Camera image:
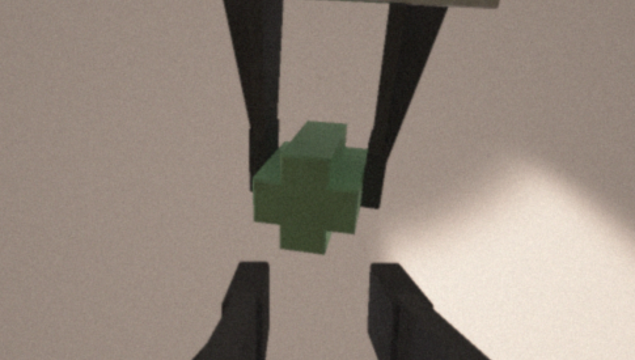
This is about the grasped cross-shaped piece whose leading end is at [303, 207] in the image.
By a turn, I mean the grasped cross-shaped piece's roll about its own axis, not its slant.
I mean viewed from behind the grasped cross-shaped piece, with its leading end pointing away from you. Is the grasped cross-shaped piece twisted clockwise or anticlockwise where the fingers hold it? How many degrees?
clockwise, 1 deg
